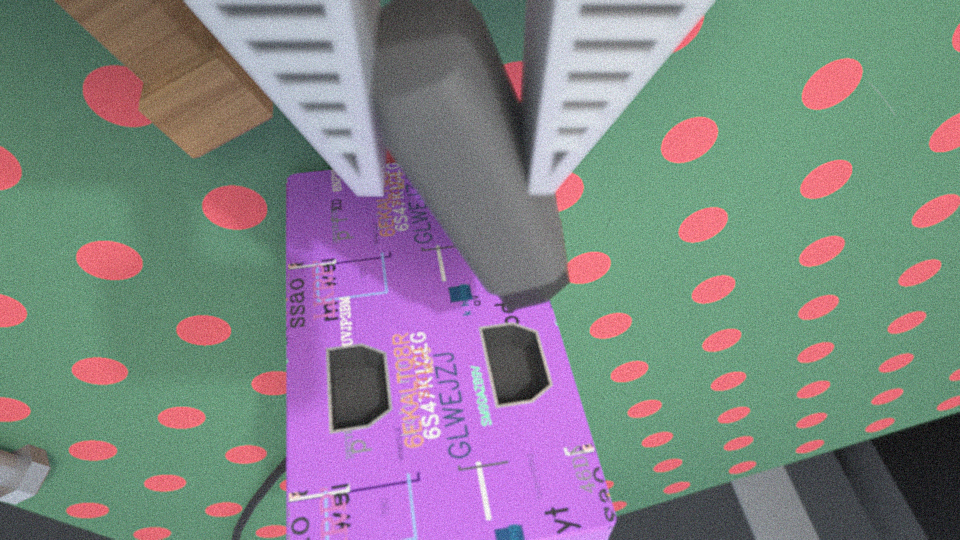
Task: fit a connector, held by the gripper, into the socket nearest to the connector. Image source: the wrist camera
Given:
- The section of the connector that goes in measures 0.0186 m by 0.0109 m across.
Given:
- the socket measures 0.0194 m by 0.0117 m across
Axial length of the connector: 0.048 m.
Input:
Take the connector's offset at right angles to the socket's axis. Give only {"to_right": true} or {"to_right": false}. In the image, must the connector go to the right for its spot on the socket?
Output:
{"to_right": false}

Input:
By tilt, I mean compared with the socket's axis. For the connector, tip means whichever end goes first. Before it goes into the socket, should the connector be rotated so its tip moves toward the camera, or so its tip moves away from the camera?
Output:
It should be rotated so its tip moves toward the camera.

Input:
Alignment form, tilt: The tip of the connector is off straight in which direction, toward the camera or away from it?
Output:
The tip is off straight by 7.9° away from the camera.

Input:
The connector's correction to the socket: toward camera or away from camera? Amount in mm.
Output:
Away from camera, 3.0 mm.

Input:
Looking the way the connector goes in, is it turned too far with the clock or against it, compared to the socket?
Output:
With it

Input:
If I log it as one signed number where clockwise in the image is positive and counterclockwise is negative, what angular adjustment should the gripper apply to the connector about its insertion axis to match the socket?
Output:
-8.4°

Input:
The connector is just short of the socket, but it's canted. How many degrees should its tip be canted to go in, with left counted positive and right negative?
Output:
+21.0°

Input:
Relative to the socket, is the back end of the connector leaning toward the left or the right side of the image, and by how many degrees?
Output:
Toward the left side, 21.0 degrees
